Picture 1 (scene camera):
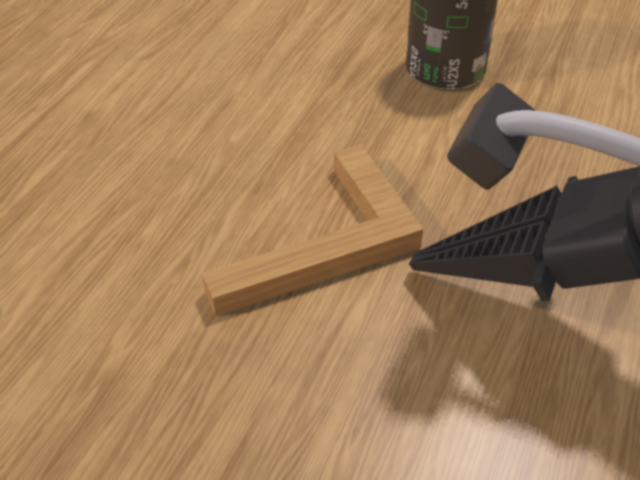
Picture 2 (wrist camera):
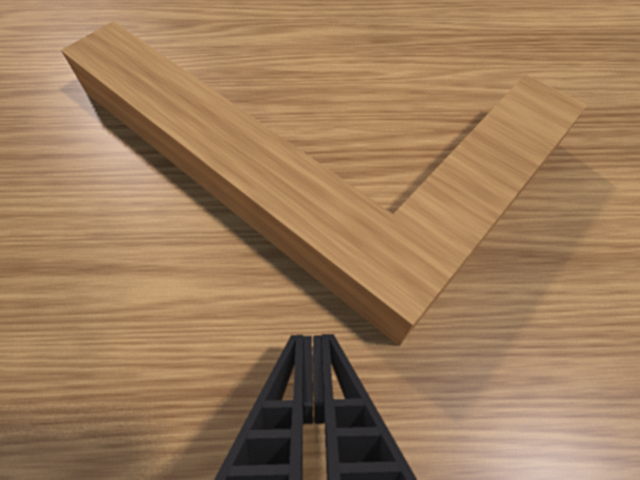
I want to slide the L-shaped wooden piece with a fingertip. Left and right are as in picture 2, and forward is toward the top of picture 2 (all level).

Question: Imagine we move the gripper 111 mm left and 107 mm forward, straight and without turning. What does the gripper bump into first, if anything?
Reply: Nothing

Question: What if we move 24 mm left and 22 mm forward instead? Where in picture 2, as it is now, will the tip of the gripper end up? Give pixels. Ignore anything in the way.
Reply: (231, 267)

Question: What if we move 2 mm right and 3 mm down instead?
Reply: (321, 347)

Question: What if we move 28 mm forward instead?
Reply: (313, 251)

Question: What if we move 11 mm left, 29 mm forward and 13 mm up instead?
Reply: (274, 224)
